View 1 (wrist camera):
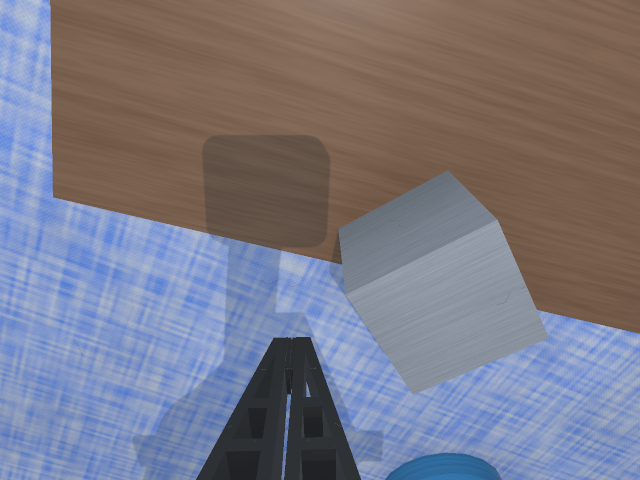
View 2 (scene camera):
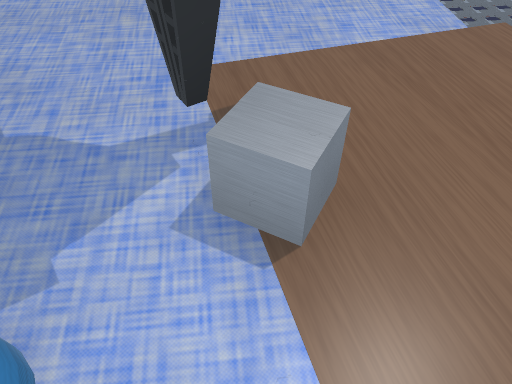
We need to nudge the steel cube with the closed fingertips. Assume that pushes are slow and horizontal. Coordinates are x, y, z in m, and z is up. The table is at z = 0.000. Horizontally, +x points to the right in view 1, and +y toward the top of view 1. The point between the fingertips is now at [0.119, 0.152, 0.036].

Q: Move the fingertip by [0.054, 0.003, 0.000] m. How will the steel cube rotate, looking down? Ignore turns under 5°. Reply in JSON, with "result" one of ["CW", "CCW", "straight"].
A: {"result": "CCW"}

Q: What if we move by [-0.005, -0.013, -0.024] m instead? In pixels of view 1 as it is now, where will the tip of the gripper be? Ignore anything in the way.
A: [283, 334]

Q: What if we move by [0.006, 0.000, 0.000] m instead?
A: [311, 349]

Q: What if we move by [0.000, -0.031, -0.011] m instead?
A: [296, 393]

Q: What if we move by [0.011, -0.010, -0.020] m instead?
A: [324, 333]
